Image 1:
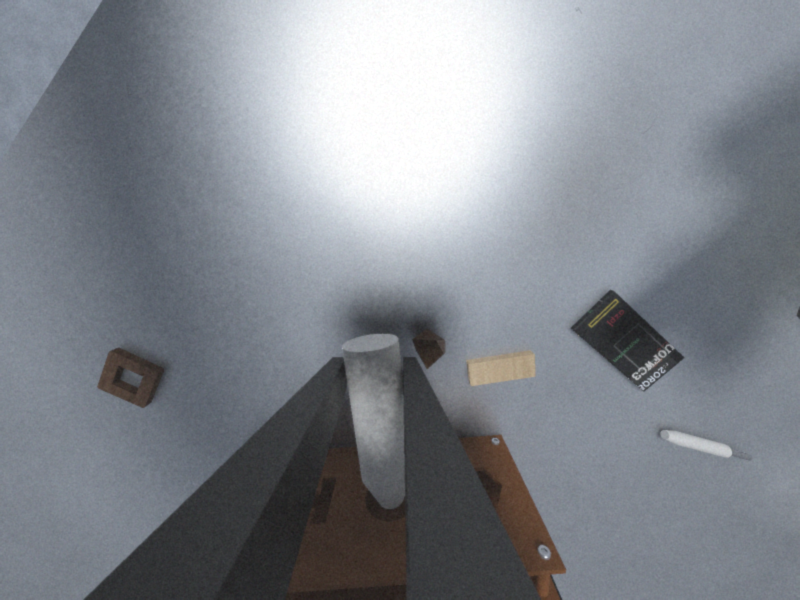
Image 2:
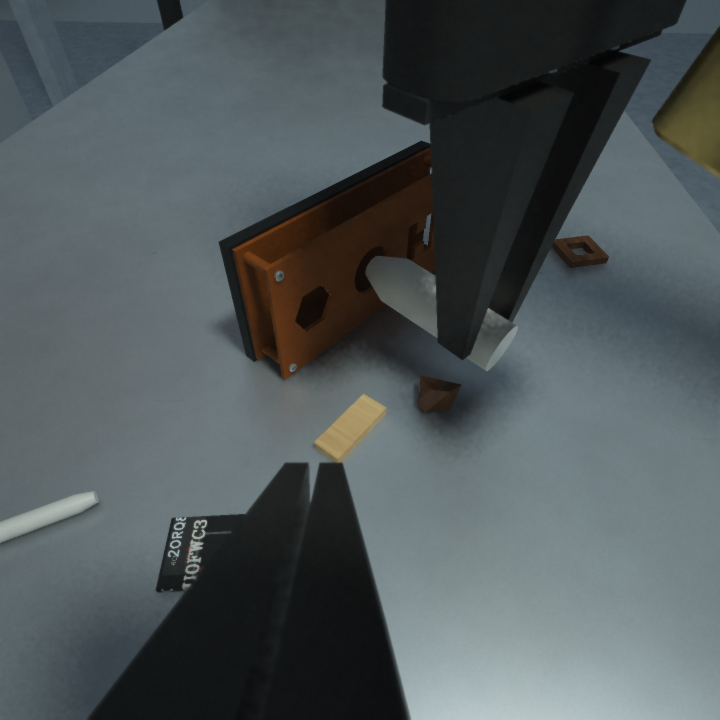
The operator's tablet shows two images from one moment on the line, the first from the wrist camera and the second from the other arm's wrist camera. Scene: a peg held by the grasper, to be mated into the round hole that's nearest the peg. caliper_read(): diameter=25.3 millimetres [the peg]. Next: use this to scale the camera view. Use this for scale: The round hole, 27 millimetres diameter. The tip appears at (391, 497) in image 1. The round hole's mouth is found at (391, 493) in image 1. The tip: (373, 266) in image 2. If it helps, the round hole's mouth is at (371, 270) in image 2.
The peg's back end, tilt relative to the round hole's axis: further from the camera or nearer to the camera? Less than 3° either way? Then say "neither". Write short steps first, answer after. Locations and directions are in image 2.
Tip at (373, 266)
50 mm back along its center line: (449, 315)
If it were straight, that would be at (451, 307)
The difference has a component of 3.6 px further from the camera
At about 0.77 px/mm, that's 3.6 / 0.77 = 4.7 mm
Its back end leans asin(4.7 / 50) = 5° that way, so its tip points nearer to the camera
Answer: Further
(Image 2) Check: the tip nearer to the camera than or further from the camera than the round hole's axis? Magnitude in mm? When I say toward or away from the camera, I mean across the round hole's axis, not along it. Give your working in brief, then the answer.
Image 2: tip at (373, 266), round hole at (371, 270)
Image 1: tip at (391, 497), round hole at (391, 493)
Let g be the gap along the axis, d the offset away from image 2's camera, and s the offset downward in image 2
s ≈ -2.1 mm
In image 2 it looks -0.2 mm out along the axis: 0.85 g + 0.53 d = -0.2
In image 1 it looks -0.5 mm across the axis (right is positive): -0.62 d + 0.79 s = -0.5
Solving: g = 0.9 mm, d = -1.9 mm
Answer: 1.9 mm nearer
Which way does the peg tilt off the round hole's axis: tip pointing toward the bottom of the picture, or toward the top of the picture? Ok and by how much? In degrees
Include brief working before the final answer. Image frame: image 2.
Tip at (373, 266)
50 mm back along its center line: (449, 315)
If it were straight, that would be at (451, 307)
The difference has a component of 8.1 px toward the bottom of the picture
At about 2.08 px/mm, that's 8.1 / 2.08 = 3.9 mm
Its back end leans asin(3.9 / 50) = 4° that way, so its tip points toward the top of the picture
Answer: 4° up
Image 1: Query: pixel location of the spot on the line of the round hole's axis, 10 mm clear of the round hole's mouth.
(389, 477)
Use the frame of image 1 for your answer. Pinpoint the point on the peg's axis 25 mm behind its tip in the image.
(385, 452)
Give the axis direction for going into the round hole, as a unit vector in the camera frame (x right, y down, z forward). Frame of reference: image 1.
[0.10, 0.96, 0.27]
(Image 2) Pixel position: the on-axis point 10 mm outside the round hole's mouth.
(386, 277)
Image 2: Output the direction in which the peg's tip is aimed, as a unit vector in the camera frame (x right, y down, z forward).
[-0.75, -0.55, 0.37]
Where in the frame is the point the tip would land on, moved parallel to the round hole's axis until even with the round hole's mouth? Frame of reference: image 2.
(371, 265)
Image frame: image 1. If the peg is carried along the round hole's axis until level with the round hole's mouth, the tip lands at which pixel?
(391, 499)
